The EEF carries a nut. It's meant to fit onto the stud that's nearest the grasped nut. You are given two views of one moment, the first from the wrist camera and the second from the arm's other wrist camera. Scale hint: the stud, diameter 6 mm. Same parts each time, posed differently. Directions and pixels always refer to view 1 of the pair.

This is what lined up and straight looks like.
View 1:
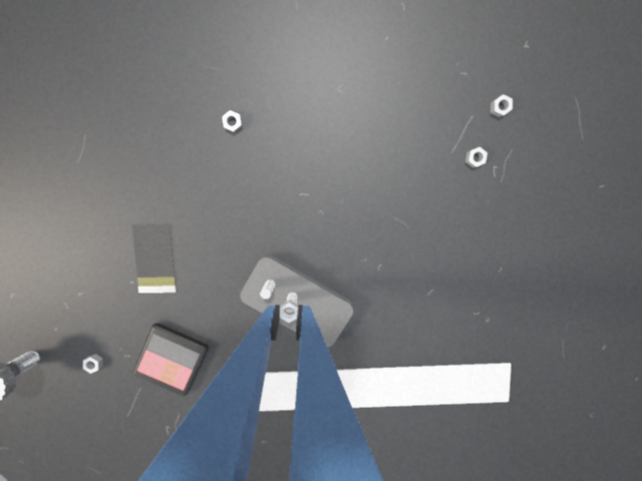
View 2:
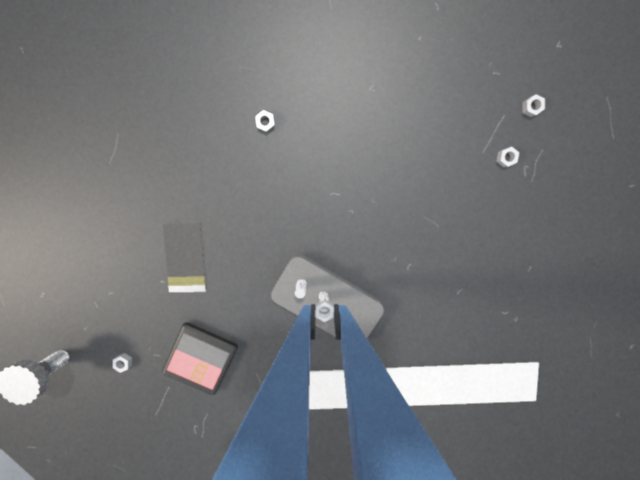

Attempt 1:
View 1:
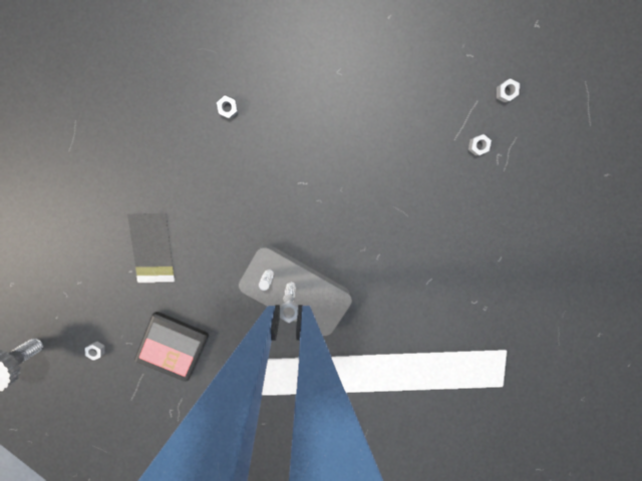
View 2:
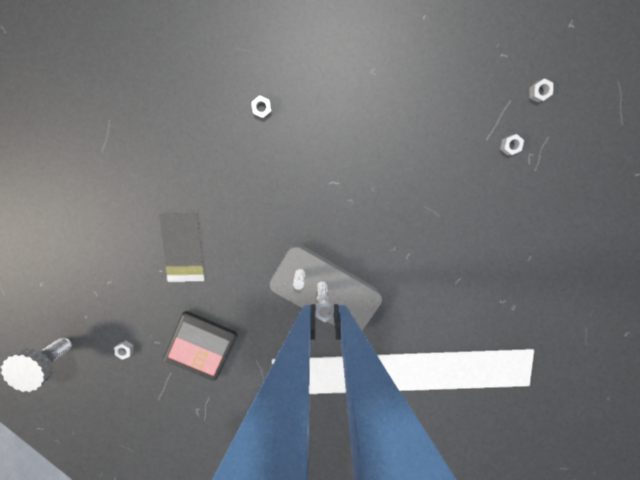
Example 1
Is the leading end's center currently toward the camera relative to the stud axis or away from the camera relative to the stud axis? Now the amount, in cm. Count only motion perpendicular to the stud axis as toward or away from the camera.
0.44 cm away
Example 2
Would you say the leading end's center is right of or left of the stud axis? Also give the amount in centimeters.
0.18 cm right
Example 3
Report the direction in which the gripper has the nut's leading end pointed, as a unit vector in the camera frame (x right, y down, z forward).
[0.00, -0.11, 0.99]
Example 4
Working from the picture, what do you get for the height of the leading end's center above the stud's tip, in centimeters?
0.40

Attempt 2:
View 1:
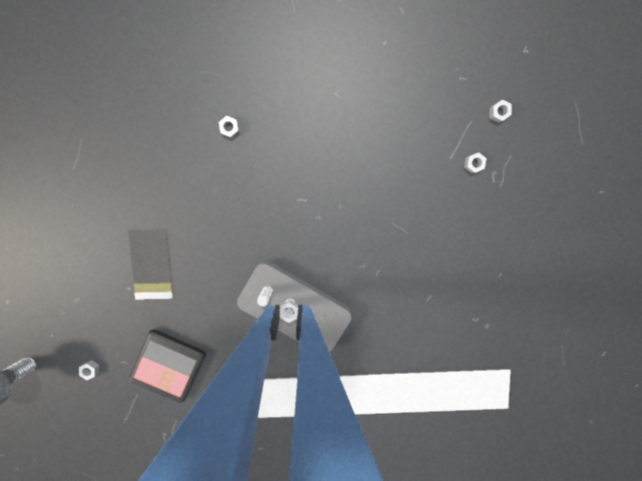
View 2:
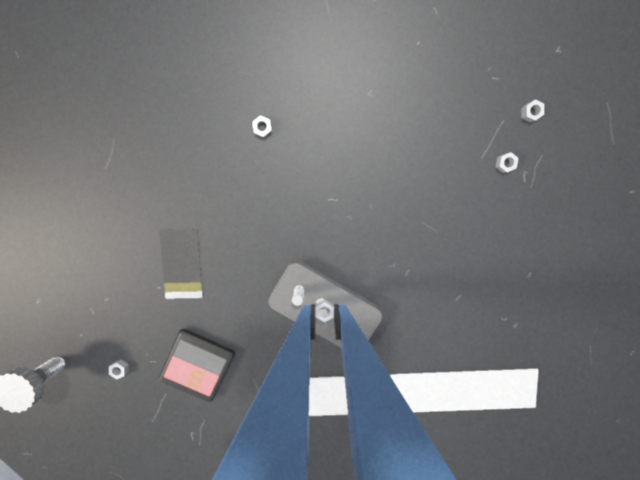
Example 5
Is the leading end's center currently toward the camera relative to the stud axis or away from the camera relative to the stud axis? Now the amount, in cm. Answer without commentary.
0.37 cm toward
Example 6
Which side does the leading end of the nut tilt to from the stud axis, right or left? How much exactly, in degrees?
2 deg right
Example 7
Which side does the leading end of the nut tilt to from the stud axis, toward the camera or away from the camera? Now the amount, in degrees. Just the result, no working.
0 deg
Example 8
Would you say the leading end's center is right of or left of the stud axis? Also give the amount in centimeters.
0.07 cm right
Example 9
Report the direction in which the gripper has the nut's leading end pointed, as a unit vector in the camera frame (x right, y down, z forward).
[0.03, -0.16, 0.99]
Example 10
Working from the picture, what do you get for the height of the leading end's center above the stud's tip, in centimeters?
0.03

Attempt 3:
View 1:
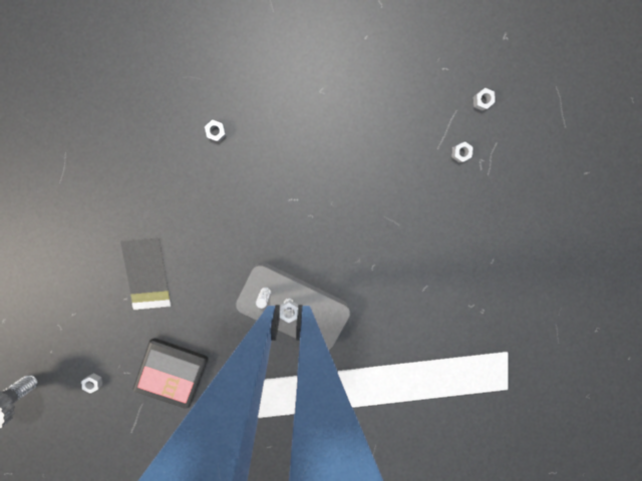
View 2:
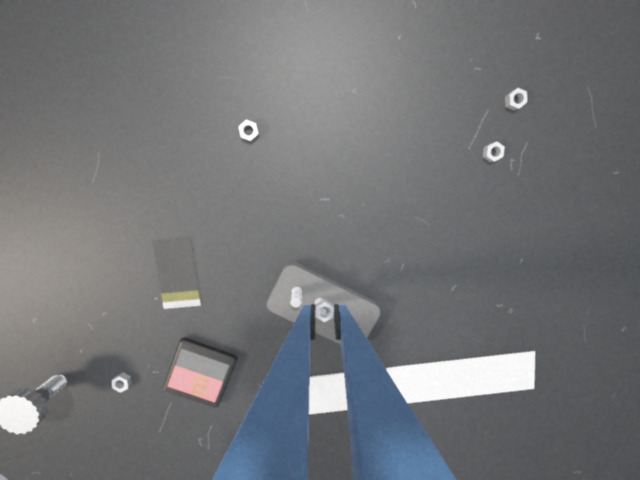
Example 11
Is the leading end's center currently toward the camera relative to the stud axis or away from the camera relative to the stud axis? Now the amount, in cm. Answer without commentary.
0.43 cm toward
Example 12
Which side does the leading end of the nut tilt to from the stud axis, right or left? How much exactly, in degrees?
2 deg right
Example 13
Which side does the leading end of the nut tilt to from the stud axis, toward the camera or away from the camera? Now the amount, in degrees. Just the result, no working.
1 deg away
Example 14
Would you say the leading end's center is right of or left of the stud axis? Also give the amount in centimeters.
0.12 cm right
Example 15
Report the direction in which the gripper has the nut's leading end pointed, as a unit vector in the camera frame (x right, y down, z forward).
[0.00, -0.16, 0.99]
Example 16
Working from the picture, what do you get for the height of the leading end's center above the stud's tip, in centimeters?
0.18
